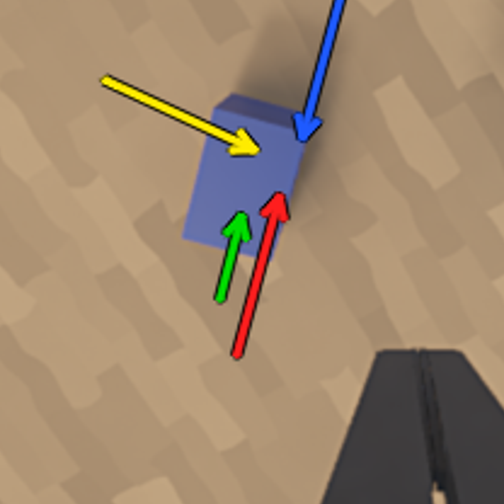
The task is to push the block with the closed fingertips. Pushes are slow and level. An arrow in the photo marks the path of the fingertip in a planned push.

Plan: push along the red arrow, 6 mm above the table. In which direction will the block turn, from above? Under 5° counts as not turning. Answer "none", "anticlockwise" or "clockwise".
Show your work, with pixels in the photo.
The push goes from [236, 354] to [279, 197].
In the photo, it goes mostly up.
The center of mass is at [250, 173]. Projected to the push's height, it's at [254, 167].
The push's line passes right of the center of mass.
Pushing up, right of the center of mass, turns it counterclockwise.
Answer: anticlockwise
